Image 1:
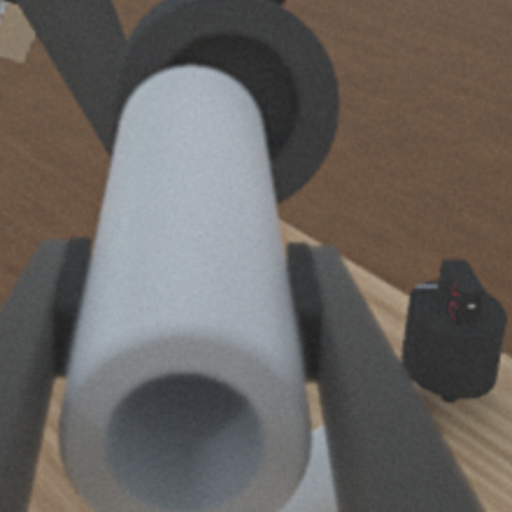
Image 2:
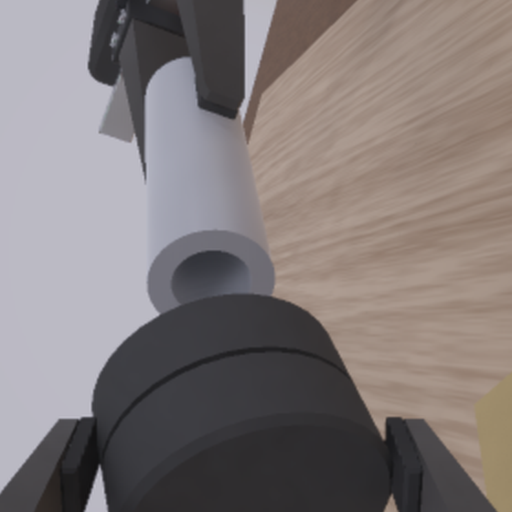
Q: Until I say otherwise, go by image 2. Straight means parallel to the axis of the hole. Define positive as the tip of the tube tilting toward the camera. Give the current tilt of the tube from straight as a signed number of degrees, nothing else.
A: 3

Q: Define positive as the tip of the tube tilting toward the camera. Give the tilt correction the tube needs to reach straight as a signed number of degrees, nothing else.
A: -3

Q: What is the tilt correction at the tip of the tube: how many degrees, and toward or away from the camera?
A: 3° away from the camera

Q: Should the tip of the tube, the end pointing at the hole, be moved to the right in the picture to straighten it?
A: Yes

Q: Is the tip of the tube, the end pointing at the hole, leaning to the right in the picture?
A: No

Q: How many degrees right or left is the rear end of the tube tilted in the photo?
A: 9° right.

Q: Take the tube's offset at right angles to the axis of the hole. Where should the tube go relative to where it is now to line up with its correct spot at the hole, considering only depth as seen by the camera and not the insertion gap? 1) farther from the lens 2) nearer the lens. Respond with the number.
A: 1

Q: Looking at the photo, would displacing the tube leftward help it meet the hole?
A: Yes

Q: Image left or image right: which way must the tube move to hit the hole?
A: Image left

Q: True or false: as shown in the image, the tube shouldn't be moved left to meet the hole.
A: False
